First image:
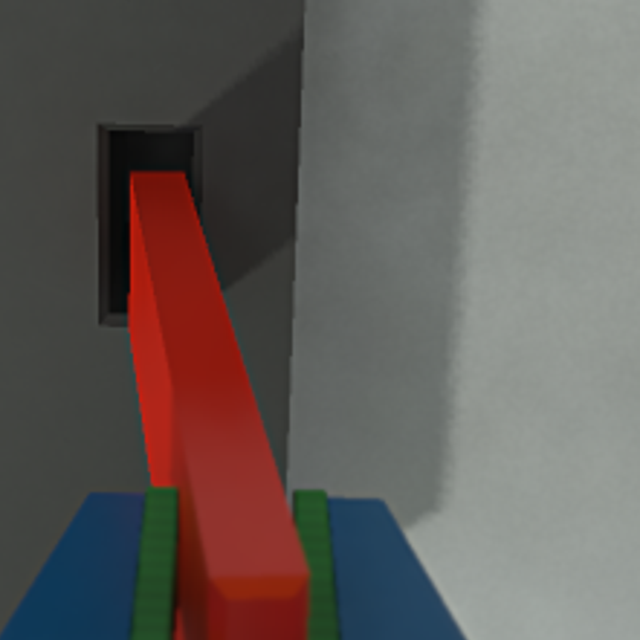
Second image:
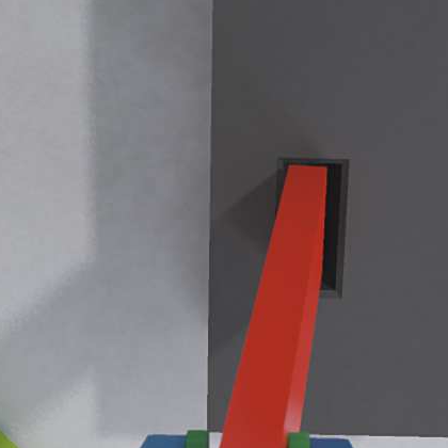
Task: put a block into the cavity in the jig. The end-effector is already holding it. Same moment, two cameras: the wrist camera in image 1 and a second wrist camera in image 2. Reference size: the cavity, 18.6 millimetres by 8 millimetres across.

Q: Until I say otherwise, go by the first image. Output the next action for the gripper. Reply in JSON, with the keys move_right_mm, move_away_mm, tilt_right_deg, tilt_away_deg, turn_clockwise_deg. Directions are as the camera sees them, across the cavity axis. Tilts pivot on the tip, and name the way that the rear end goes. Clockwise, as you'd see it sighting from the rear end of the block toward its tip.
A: {"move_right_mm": -0.9, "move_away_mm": -1.8, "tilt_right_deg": -6, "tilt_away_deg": 5, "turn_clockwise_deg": 0}
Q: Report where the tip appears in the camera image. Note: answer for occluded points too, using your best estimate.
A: [155, 250]
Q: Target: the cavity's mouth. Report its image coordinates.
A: [149, 228]
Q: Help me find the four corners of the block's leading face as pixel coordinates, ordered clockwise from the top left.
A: [138, 179], [174, 178], [172, 320], [137, 320]
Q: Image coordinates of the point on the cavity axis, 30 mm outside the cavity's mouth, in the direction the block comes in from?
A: [130, 358]
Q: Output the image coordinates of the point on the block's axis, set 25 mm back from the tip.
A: [175, 340]
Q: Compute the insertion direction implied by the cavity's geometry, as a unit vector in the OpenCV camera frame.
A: [-0.01, -0.34, 0.94]
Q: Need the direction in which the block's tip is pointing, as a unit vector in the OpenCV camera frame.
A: [-0.12, -0.28, 0.95]
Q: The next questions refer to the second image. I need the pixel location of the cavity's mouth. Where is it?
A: [310, 229]
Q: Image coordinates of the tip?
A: [306, 218]
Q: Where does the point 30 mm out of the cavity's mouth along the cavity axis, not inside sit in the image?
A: [321, 314]
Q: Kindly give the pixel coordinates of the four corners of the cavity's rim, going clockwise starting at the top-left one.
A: [283, 163], [342, 165], [335, 292], [279, 291]
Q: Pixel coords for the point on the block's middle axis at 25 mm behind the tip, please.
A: [291, 296]
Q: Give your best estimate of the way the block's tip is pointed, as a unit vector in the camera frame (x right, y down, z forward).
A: [0.10, -0.40, 0.91]
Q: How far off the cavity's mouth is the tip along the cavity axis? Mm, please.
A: 1 mm
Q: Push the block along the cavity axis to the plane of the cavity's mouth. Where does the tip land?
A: [306, 216]
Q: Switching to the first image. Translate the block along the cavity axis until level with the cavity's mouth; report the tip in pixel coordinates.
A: [156, 247]
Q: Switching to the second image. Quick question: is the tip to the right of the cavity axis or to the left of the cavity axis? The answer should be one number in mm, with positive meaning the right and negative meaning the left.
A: 0
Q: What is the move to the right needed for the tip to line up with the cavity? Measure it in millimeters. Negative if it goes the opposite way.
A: 0
